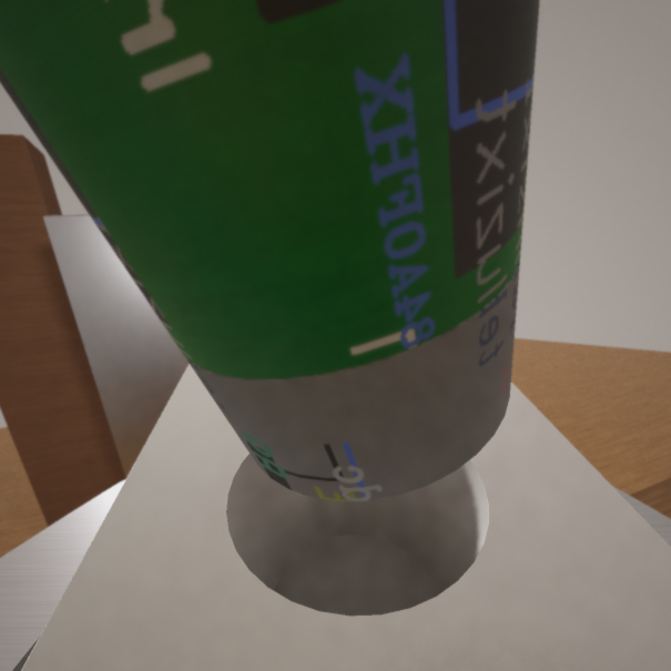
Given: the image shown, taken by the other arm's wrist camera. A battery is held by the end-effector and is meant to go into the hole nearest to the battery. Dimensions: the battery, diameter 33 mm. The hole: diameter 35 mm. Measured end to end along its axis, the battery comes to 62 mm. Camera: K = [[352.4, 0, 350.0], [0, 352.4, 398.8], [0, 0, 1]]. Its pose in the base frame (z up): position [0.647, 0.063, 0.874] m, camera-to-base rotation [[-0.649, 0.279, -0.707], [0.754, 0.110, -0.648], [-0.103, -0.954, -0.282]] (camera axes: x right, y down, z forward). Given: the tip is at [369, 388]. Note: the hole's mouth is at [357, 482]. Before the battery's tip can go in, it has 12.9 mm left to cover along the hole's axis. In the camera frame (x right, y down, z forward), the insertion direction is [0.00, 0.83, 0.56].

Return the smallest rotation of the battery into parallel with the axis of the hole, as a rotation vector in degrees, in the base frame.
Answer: [-5, -14, 5]

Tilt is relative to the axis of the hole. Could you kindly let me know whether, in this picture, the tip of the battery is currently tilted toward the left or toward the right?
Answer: The tip is tilted toward the right.

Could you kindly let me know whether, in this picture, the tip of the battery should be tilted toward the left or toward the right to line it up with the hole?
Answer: The tip should be tilted toward the left.

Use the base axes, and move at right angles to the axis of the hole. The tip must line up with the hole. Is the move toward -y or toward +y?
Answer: +y

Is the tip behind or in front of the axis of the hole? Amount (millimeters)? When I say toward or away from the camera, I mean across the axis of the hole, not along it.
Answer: Behind, 4.0 mm

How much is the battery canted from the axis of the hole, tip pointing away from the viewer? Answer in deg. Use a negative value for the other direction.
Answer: 8

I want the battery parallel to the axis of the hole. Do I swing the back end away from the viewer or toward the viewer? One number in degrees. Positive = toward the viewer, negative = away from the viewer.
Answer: -8

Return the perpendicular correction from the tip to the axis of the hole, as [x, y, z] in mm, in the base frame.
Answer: [3.9, 1.2, -1.0]
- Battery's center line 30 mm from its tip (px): [285, 83]
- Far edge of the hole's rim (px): [359, 409]
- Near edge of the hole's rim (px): [352, 615]
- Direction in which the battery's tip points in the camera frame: [0.24, 0.73, 0.65]
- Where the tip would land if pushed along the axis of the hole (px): [366, 462]
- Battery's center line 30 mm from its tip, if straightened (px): [378, 73]
